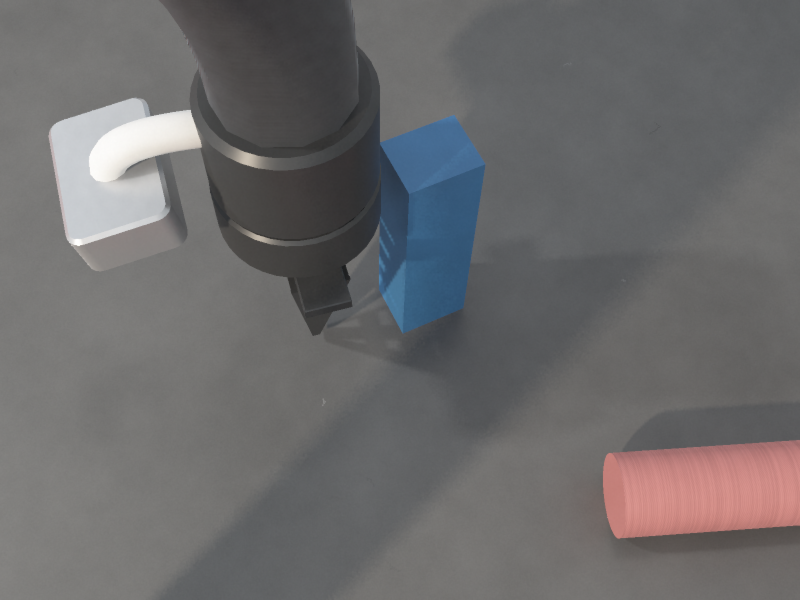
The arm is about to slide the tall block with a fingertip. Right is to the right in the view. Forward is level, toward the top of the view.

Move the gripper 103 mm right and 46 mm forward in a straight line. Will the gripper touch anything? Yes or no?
Yes
